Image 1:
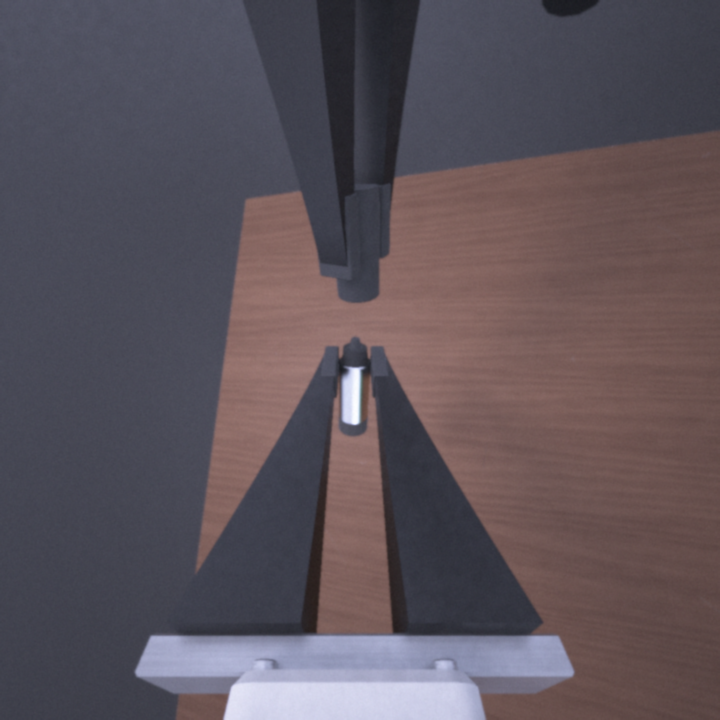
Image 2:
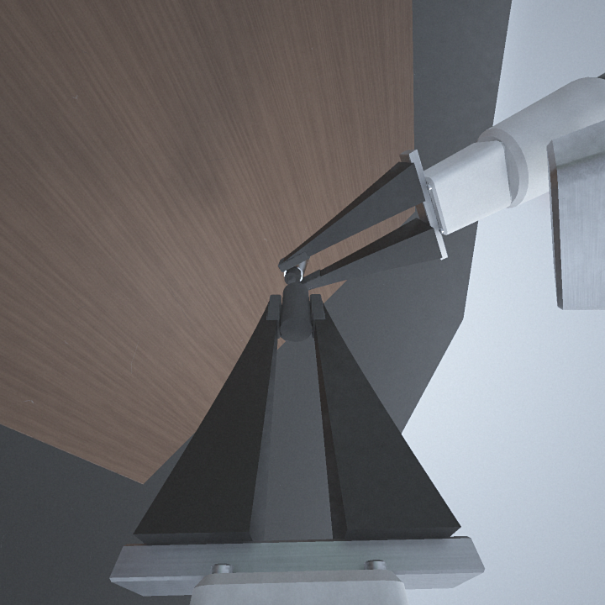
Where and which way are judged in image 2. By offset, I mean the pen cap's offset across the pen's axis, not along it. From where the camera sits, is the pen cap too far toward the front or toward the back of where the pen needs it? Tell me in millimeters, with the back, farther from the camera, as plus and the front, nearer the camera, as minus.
-9 mm
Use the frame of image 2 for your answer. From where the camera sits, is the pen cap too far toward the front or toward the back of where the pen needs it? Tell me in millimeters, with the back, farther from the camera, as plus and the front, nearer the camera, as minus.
-9 mm
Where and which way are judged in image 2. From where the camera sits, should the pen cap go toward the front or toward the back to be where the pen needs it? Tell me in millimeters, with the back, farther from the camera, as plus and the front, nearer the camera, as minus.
+9 mm
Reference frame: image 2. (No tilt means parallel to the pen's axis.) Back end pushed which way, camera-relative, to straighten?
Away from the camera.
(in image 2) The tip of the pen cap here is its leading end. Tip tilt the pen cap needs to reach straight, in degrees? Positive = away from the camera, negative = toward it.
-4°
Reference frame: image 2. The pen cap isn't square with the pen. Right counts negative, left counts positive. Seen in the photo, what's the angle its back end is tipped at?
-10°
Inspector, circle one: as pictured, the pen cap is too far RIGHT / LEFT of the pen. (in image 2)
Right
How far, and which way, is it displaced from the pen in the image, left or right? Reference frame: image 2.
7 mm right
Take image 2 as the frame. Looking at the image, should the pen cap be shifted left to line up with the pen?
Yes
